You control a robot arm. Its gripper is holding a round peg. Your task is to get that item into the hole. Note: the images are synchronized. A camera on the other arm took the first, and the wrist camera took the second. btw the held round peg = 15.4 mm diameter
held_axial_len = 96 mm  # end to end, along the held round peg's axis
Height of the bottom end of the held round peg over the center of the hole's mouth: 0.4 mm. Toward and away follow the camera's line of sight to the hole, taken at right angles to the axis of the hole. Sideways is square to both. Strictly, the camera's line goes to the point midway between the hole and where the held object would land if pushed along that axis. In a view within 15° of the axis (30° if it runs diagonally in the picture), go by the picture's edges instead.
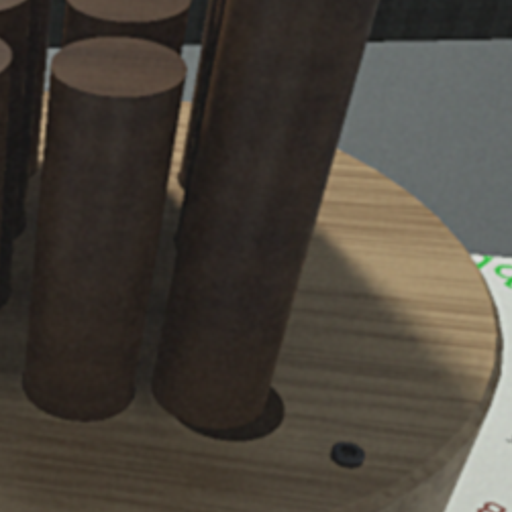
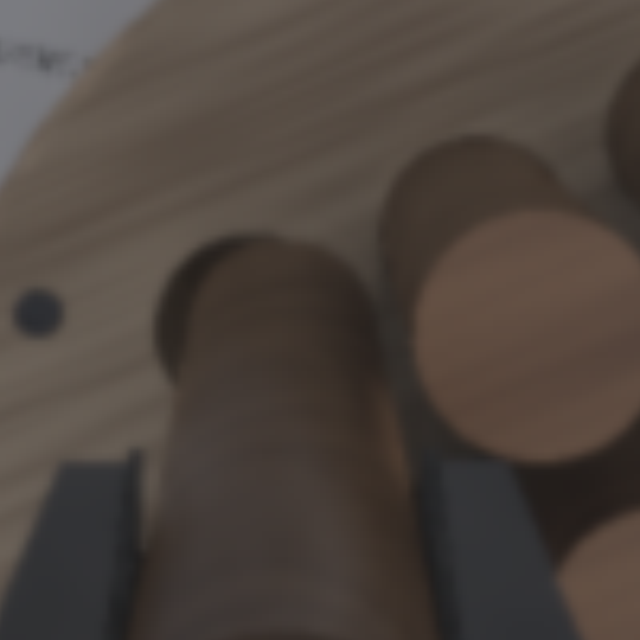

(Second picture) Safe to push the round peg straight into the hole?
Not yet. Tilt the round peg's rear end 2.2° toward the top of the picture, pivoting on its tip. Shift the round peg 2.7 mm left. Then slide it straight in.
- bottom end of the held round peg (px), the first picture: (207, 392)
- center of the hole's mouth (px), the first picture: (224, 402)
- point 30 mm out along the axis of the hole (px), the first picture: (268, 219)
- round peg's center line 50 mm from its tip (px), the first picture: (288, 51)
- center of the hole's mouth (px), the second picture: (250, 329)
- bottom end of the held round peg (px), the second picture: (283, 332)
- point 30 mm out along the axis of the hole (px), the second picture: (245, 403)
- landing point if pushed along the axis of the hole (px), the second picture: (283, 331)
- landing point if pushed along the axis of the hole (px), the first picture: (206, 394)
